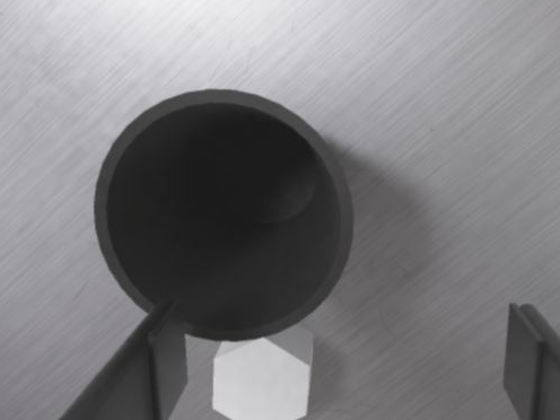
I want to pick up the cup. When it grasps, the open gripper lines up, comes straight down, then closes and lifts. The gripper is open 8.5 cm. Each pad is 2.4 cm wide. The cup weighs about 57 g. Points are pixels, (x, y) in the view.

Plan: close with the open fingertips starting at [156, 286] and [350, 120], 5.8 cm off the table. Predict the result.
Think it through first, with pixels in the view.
Way in: clear.
The fingers overlap it by 3.0 cm from their tips.
Width at the pads: 6.8 cm
Once gripped, the pads press on it about 5° from head-on.
Weight: about 57 g
Center of mass: [251, 190], 0.3 cm horizontally from the middle of where it's gripped
The pads can hold that.
Answer: It's held firmly, and lifts cleanly.
